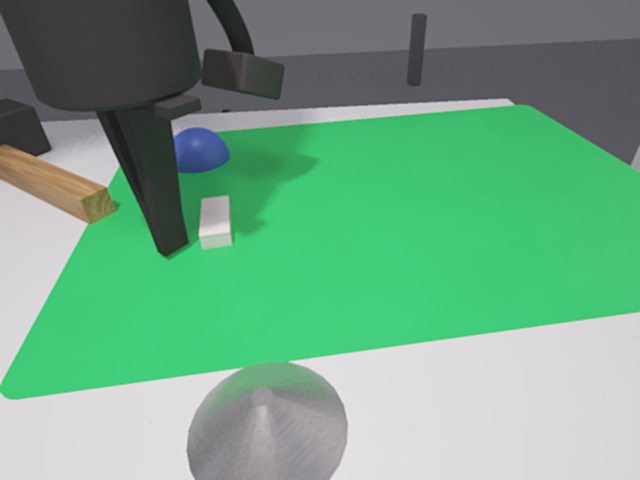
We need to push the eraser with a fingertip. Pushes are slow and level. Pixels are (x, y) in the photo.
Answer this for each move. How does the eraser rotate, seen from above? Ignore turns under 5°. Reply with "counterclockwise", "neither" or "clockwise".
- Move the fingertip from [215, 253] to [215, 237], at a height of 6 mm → neither
